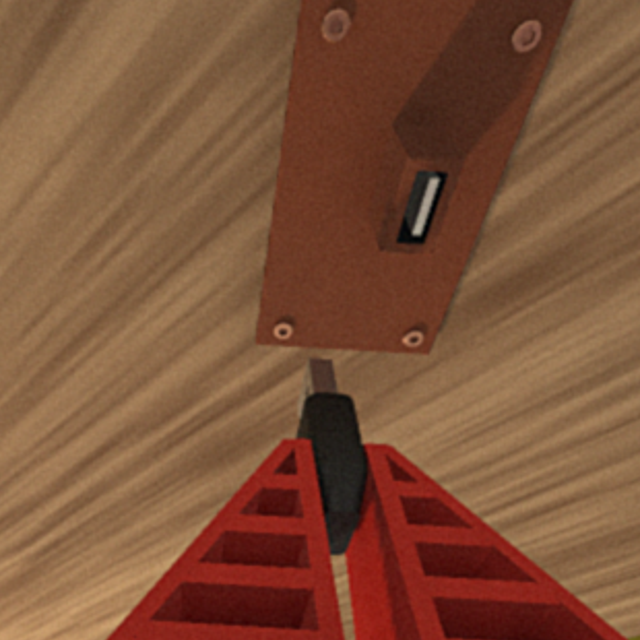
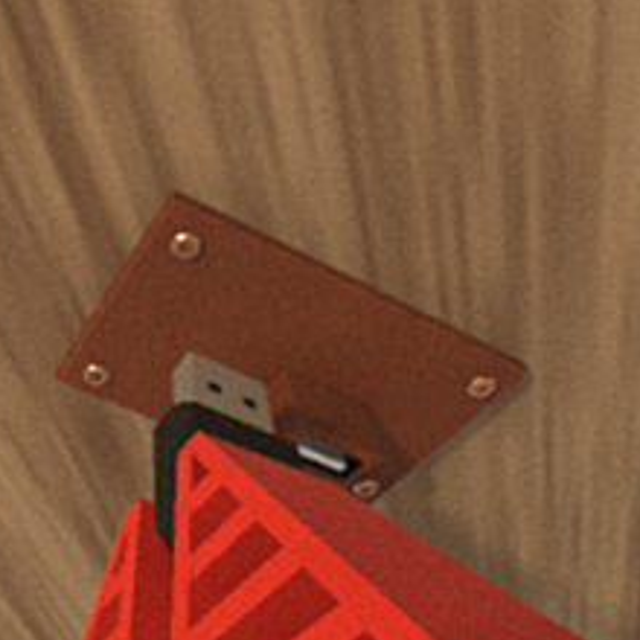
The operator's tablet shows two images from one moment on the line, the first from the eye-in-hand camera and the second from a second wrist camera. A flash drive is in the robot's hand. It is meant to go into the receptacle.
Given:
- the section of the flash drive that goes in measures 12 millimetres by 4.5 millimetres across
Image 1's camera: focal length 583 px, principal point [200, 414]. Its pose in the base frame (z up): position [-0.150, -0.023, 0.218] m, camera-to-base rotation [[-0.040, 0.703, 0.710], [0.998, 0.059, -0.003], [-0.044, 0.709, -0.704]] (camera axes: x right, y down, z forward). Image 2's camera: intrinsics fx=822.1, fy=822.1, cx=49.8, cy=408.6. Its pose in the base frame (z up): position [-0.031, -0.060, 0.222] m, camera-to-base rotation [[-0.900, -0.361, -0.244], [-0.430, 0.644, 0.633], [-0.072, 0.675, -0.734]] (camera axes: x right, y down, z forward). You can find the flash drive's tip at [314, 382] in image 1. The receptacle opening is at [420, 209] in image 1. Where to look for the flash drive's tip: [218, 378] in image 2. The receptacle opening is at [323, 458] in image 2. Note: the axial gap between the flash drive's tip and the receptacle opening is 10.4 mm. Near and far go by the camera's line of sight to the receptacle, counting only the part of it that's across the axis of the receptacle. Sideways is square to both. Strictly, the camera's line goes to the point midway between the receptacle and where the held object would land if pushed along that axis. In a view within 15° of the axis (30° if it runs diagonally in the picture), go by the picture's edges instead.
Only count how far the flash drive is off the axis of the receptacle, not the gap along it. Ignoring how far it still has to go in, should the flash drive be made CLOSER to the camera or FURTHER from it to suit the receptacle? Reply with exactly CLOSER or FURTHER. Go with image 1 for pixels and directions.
CLOSER
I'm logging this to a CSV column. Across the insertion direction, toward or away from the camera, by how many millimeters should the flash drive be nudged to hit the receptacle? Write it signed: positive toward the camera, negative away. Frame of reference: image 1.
21.3
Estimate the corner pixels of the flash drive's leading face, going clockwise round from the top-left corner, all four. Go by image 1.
[307, 356], [332, 358], [320, 406], [297, 404]
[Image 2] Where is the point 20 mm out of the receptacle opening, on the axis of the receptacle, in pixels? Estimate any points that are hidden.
[347, 557]
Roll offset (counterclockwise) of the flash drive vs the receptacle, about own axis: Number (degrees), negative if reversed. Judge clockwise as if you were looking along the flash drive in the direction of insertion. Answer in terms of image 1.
0.0
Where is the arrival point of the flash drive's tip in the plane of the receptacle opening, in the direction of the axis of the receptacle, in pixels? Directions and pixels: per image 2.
[212, 331]
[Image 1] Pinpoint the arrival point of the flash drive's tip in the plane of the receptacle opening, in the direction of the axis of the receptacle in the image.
[309, 347]
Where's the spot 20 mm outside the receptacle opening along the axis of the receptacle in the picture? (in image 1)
[452, 275]
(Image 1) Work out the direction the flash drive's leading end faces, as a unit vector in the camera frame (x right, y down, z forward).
[0.04, -0.71, 0.70]
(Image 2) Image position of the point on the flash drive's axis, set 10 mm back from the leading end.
[224, 429]
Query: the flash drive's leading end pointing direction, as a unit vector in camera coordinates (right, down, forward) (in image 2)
[0.07, -0.67, 0.73]
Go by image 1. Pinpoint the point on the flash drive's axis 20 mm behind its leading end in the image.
[325, 464]
